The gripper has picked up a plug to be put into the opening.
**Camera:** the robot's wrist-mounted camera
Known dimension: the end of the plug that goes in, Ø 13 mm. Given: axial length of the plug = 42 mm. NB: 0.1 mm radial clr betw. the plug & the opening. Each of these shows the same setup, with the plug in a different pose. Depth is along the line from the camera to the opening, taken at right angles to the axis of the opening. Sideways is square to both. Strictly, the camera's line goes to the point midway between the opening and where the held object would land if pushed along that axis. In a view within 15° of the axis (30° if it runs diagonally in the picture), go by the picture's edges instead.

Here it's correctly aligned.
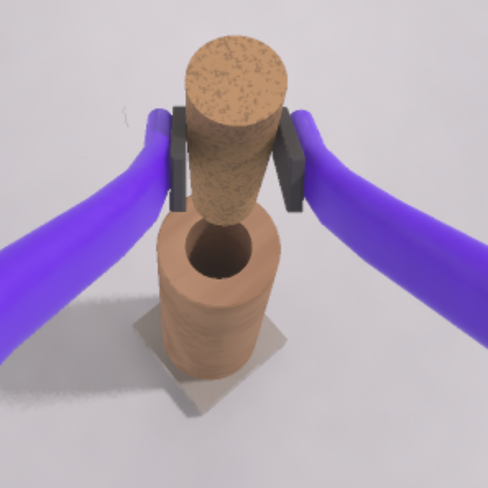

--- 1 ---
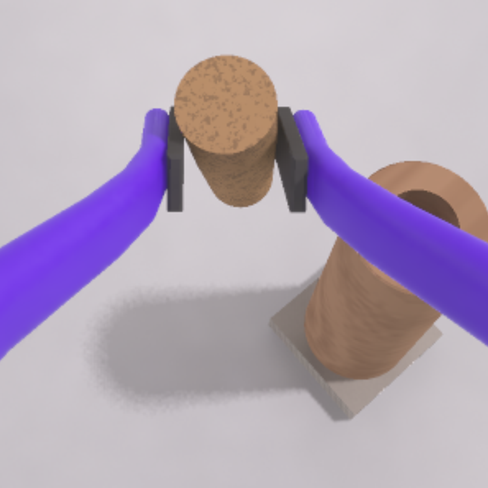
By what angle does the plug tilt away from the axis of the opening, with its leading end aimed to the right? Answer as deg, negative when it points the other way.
2

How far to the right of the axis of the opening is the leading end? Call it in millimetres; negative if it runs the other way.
-31.8

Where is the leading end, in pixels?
(240, 175)

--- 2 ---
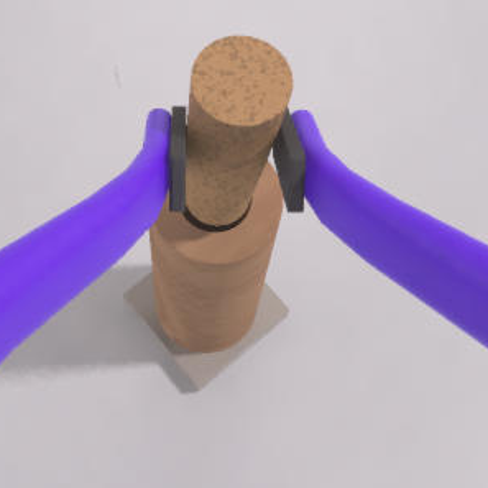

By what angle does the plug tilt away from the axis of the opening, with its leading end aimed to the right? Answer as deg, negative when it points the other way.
-3

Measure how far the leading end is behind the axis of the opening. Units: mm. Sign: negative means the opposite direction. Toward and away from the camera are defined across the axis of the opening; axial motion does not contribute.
-2.2

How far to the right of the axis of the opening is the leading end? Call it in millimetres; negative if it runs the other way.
0.3

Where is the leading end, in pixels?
(216, 194)
